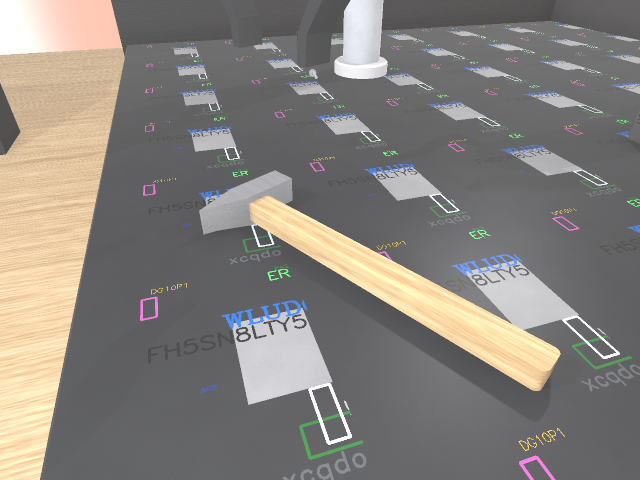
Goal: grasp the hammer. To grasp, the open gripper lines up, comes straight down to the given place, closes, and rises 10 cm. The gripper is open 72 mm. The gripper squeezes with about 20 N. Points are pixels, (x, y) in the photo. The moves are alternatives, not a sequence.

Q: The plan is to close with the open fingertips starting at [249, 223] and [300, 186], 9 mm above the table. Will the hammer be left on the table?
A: No.

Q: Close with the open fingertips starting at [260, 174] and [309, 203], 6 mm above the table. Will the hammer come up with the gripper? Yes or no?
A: Yes

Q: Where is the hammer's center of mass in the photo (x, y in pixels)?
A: [268, 208]

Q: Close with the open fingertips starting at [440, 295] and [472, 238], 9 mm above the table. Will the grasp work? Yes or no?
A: No

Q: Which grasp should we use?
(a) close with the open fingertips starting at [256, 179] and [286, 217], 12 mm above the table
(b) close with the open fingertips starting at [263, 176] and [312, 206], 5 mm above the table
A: (b)

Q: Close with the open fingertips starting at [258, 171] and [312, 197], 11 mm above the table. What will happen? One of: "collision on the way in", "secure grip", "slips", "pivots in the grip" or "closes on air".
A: secure grip
